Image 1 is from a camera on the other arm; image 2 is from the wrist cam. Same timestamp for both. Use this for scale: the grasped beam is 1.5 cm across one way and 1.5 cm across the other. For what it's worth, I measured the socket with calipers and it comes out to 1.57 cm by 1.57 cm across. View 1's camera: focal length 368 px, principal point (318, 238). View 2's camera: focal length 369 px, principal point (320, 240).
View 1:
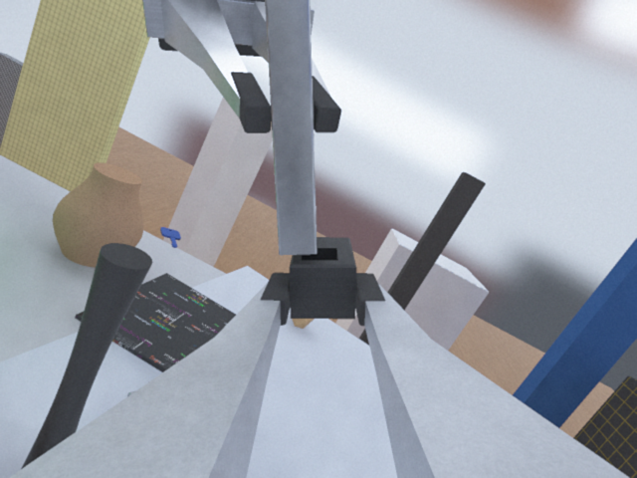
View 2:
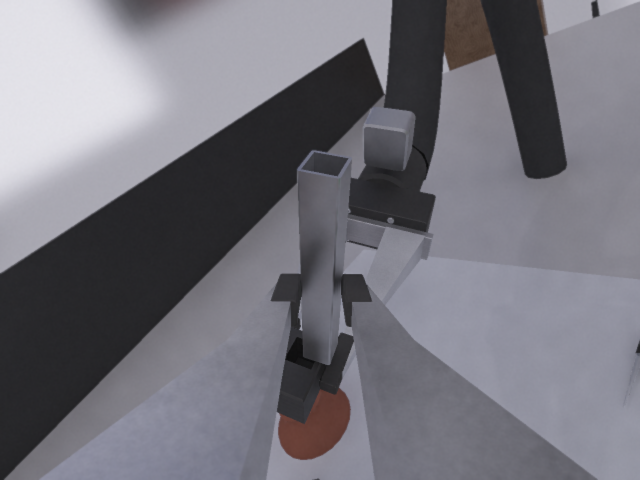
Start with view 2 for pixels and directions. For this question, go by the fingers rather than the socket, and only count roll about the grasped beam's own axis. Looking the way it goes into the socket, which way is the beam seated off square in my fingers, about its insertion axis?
Clockwise

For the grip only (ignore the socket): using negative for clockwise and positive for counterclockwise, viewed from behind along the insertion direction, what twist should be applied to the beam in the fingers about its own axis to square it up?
19°

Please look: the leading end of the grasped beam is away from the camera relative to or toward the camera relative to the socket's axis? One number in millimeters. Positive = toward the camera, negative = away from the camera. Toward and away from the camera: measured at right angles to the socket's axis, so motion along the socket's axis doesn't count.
0.5

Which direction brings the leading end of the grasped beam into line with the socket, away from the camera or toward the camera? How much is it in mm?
away, 0.5 mm

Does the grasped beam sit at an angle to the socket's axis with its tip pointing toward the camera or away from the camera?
away

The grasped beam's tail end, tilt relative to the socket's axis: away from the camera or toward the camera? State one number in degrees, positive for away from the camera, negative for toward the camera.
-2

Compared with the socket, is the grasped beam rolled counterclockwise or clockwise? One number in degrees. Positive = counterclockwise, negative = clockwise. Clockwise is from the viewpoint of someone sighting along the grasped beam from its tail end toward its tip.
3

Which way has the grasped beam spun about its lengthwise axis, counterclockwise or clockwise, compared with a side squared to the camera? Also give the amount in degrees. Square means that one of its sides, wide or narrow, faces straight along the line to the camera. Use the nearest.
clockwise, 18°
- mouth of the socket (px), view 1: (319, 253)
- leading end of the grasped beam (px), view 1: (298, 249)
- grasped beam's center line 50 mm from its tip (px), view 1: (292, 121)
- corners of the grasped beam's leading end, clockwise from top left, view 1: (280, 244), (315, 243), (317, 253), (278, 255)
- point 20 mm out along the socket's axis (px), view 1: (319, 207)
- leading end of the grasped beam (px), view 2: (320, 349)
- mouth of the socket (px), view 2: (303, 352)
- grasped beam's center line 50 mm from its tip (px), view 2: (322, 286)
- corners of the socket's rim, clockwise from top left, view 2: (296, 336), (322, 345), (311, 369), (284, 359)
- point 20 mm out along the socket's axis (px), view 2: (302, 329)
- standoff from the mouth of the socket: 3.2 mm
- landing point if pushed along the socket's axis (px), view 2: (320, 352)
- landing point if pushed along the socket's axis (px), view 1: (298, 256)

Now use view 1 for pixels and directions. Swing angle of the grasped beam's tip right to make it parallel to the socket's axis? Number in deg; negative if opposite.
-1

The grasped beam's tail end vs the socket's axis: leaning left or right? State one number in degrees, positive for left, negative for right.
1

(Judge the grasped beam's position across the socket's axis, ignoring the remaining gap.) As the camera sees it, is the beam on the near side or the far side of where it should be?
the near side
